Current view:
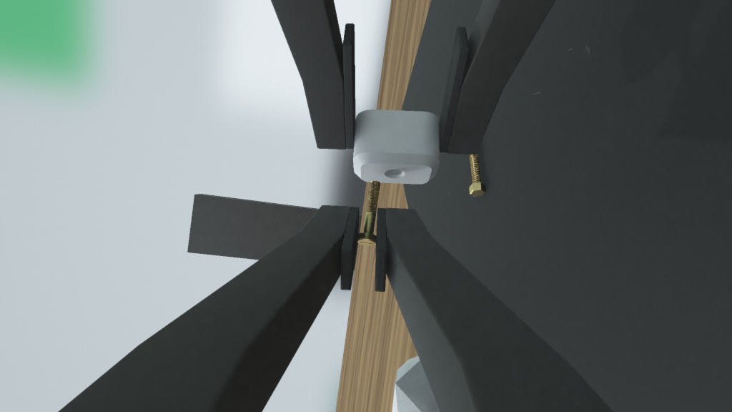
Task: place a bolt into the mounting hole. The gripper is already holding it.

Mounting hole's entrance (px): (394, 174)
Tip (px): (375, 182)
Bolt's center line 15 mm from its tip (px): (368, 231)
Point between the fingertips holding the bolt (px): (367, 223)
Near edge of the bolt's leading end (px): (375, 180)
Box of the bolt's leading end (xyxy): [370, 180, 380, 184]
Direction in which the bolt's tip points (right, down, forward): [0.14, -0.92, 0.36]
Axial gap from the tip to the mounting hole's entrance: 3 mm
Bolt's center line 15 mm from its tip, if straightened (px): (373, 231)
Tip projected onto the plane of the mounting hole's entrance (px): (376, 174)
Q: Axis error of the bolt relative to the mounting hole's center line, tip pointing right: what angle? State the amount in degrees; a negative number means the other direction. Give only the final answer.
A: 6
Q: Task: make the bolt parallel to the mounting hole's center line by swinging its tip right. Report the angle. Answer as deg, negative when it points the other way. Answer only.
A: -6
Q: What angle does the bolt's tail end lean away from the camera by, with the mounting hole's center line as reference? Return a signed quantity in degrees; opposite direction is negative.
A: 0
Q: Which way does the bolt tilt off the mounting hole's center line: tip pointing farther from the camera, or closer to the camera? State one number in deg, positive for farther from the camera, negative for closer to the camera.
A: 0
